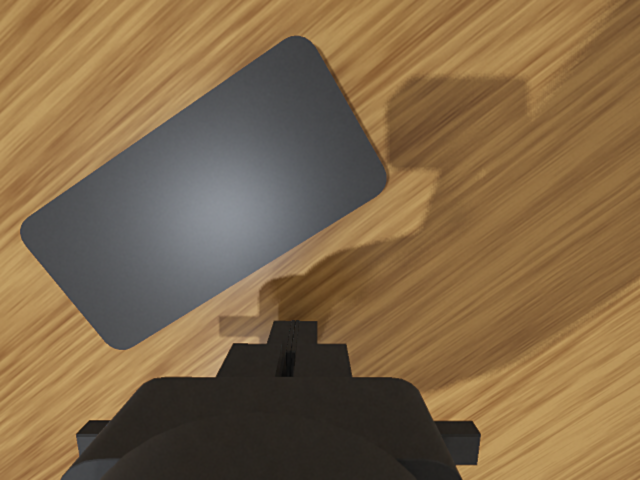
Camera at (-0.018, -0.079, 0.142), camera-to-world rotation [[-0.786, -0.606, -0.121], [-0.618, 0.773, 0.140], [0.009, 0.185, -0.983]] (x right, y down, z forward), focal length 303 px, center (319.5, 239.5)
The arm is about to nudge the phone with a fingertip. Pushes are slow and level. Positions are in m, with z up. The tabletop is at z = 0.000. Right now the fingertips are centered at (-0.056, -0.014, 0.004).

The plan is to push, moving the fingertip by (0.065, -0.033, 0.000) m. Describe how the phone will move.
It slides, and turns counterclockwise by about 10° (seen from above).
